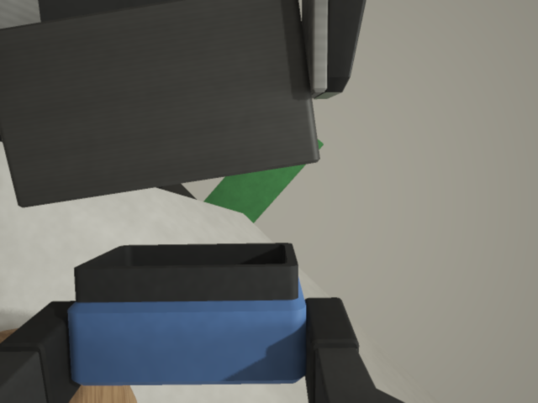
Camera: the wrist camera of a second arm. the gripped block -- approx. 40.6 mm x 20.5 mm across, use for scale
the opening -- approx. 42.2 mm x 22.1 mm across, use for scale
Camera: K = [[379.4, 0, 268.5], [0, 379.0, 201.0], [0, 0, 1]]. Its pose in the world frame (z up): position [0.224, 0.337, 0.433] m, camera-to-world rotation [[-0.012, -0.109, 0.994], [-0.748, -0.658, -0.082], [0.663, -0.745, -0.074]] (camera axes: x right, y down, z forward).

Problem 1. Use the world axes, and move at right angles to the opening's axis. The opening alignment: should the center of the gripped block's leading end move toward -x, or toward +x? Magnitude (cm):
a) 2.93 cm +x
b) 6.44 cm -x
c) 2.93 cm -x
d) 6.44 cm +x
a
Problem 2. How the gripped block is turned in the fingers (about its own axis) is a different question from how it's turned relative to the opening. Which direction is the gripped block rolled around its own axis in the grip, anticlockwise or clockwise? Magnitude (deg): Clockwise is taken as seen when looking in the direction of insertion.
0°
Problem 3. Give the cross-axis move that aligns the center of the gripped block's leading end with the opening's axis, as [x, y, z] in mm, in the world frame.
[29.3, 2.1, -3.3]
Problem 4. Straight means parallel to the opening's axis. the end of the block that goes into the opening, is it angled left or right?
right
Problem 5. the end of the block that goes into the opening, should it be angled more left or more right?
left
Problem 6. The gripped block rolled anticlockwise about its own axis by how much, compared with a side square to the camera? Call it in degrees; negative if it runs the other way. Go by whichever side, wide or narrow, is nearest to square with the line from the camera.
-13
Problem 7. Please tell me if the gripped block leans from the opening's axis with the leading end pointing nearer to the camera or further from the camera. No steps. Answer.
Further
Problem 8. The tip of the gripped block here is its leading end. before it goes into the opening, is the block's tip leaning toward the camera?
no
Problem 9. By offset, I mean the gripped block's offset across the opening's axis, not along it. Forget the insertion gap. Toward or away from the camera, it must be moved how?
Away from the camera
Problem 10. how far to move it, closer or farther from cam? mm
farther, 29.5 mm
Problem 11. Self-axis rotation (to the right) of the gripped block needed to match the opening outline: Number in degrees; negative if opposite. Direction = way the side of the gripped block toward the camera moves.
0
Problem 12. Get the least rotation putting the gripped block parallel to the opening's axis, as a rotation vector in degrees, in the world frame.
[8, 2, -2]
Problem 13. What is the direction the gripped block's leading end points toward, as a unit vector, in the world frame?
[0.02, -0.77, -0.64]
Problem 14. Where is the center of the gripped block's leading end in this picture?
(184, 179)
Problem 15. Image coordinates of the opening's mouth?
(196, 254)
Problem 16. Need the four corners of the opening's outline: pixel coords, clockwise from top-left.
(85, 266), (126, 246), (284, 244), (287, 263)
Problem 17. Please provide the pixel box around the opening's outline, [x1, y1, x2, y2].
[85, 244, 287, 266]
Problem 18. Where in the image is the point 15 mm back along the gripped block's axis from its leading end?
(166, 82)
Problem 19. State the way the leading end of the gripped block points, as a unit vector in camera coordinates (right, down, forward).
[0.15, 0.98, 0.13]
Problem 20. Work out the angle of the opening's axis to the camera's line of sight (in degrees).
78
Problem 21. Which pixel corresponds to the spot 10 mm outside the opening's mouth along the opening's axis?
(195, 212)
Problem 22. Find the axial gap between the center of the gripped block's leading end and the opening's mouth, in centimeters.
1.80
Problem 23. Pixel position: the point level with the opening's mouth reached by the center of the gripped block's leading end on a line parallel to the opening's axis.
(188, 292)
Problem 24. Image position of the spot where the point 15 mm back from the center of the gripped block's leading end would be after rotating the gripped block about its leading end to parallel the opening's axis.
(181, 82)
